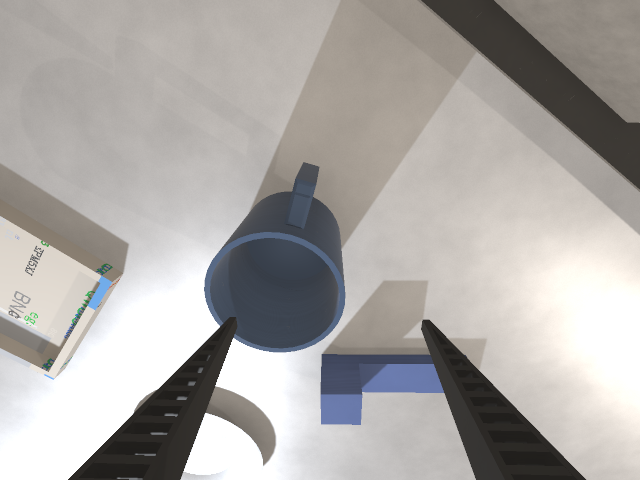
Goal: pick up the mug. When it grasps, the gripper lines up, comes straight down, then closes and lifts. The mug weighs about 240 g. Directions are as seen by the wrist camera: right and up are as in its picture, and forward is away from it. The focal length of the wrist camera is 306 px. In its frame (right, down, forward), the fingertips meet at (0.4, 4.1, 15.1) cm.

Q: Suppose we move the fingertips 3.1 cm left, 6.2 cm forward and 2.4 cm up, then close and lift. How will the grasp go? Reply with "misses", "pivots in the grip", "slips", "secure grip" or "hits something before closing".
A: secure grip

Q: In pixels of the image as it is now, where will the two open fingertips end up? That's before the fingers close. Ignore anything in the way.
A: (216, 263) and (346, 264)

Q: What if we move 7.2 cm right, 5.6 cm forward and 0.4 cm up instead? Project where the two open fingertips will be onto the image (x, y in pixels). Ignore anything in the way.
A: (365, 294) and (501, 295)

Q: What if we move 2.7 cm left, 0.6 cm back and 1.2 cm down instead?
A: (177, 349) and (368, 352)

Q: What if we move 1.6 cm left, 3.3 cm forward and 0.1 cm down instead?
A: (225, 308) and (376, 310)

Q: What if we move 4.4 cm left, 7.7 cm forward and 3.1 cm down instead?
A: (205, 335) and (327, 337)

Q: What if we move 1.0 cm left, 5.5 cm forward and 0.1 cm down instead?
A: (244, 302) and (379, 303)

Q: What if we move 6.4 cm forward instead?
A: (261, 297) and (391, 299)

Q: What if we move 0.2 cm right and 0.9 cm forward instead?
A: (245, 317) and (419, 319)

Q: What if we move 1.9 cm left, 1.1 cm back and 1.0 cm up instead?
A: (190, 307) and (389, 309)
